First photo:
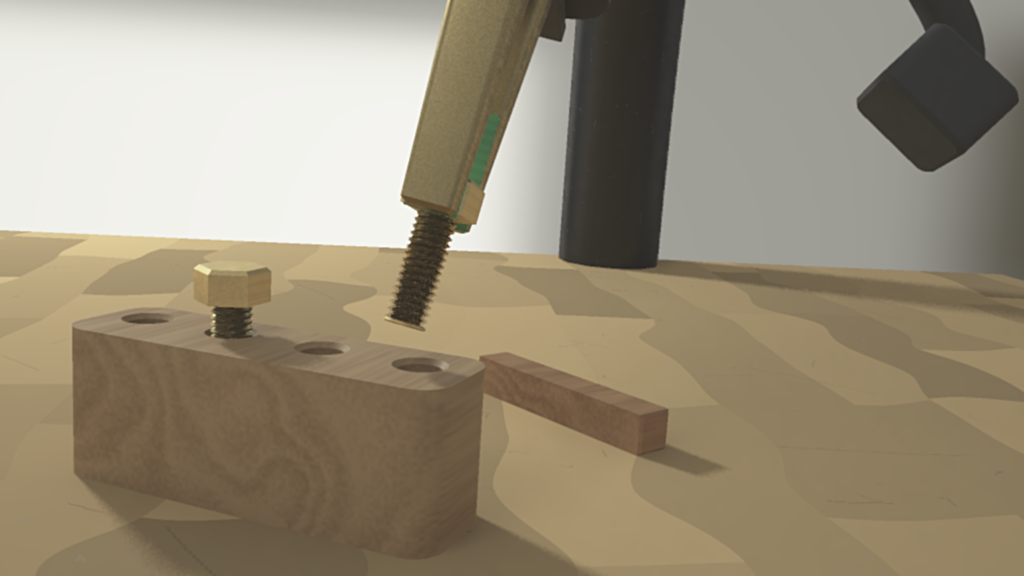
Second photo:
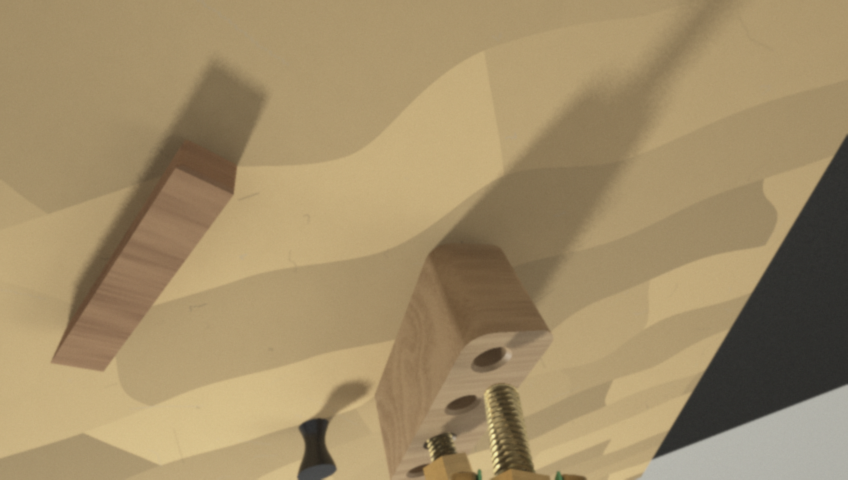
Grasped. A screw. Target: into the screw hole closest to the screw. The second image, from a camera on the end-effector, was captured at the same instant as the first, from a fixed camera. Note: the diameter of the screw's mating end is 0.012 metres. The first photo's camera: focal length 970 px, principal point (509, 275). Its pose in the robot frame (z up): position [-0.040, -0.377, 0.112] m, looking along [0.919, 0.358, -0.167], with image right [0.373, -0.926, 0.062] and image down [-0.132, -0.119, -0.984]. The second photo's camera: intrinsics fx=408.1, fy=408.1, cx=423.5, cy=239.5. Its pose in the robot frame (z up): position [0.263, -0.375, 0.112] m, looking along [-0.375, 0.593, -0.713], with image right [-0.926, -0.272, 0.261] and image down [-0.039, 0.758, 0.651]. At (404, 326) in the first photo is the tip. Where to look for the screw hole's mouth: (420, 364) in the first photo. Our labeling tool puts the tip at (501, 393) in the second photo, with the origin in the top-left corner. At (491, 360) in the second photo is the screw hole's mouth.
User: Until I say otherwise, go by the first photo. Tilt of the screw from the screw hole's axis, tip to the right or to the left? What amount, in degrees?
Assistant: 14.0° left

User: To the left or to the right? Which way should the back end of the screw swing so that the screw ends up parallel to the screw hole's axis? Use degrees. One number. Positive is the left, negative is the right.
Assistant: 14.0

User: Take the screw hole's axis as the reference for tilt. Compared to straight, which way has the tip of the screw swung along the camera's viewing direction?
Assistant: Toward the camera

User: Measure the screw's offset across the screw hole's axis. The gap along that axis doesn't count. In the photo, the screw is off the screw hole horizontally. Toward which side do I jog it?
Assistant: The right side

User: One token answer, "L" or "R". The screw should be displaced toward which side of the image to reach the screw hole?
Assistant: R
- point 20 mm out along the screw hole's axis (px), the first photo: (423, 291)
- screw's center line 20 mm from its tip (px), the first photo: (425, 254)
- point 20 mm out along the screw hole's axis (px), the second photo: (515, 414)
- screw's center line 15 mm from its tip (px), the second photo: (507, 434)
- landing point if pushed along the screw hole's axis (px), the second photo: (489, 367)
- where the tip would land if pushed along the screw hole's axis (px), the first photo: (402, 363)
